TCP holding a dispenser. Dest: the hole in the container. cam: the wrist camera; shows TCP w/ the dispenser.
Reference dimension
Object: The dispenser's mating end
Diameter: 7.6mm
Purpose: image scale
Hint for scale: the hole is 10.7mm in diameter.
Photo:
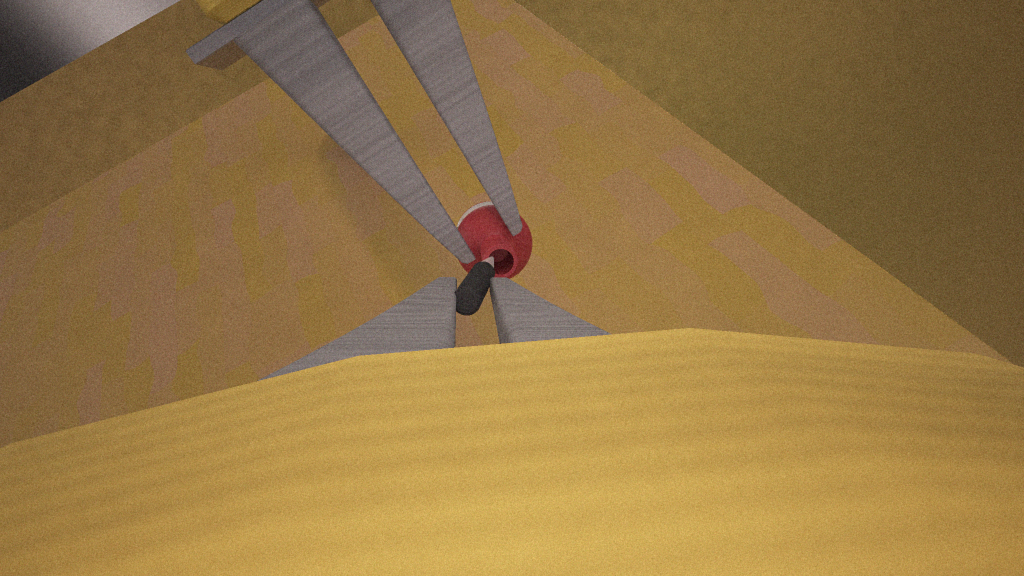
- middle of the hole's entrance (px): [500, 261]
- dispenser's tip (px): [491, 258]
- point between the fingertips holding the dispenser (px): [473, 284]
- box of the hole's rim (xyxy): [487, 248, 513, 274]
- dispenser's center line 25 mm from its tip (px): [484, 270]
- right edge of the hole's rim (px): [513, 261]
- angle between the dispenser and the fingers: 9 deg
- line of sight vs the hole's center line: 12 deg
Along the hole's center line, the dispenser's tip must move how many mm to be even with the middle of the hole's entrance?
Hard to tell when looking along the axis: about 0 to 6 mm. A side view would help.
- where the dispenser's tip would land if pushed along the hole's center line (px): [491, 258]
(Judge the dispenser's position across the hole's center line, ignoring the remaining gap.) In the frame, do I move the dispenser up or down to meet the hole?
down
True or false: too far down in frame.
False
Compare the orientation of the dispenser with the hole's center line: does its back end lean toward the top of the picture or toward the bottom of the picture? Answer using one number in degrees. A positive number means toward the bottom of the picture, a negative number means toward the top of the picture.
0
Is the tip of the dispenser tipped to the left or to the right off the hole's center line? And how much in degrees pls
9 deg right
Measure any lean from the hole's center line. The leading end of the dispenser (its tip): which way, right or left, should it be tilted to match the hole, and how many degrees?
Left, 9°
